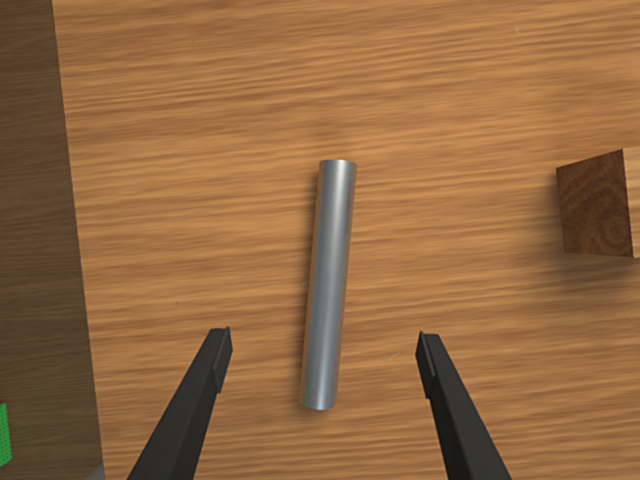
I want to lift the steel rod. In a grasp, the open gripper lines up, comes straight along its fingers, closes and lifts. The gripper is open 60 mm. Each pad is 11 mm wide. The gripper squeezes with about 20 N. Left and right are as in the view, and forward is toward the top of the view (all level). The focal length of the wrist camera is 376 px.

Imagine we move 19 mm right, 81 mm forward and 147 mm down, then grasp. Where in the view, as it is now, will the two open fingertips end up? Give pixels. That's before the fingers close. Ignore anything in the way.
[309, 167] and [393, 168]

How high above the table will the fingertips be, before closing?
11 mm

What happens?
It swings in the fingers, since they grip too far from its center of mass.
